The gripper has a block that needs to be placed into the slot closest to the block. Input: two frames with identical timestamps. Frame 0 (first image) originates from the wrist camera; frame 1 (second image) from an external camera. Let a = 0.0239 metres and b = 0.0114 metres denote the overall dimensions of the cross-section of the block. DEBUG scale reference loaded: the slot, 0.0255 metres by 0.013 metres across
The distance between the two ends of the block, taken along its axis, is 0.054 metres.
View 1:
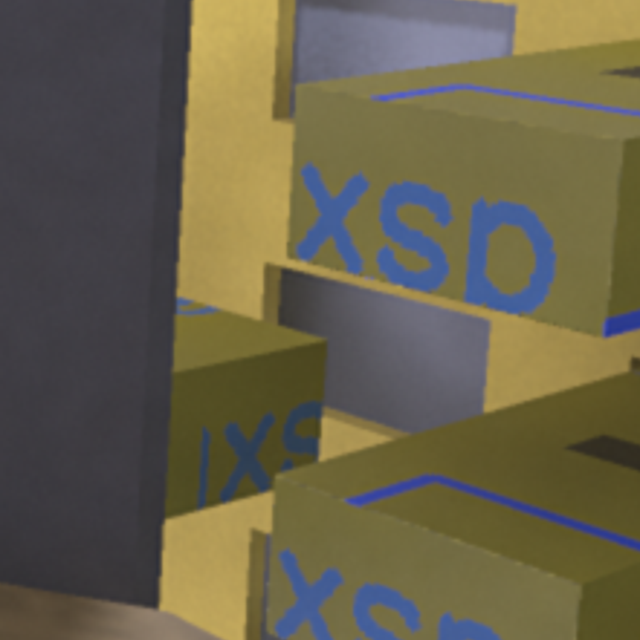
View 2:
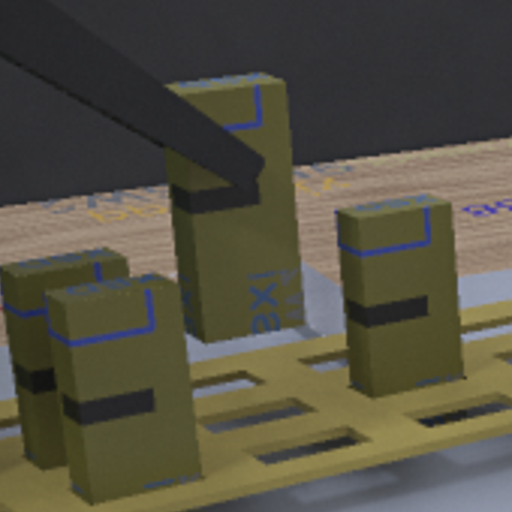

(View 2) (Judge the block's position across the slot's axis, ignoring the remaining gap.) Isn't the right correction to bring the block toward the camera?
No
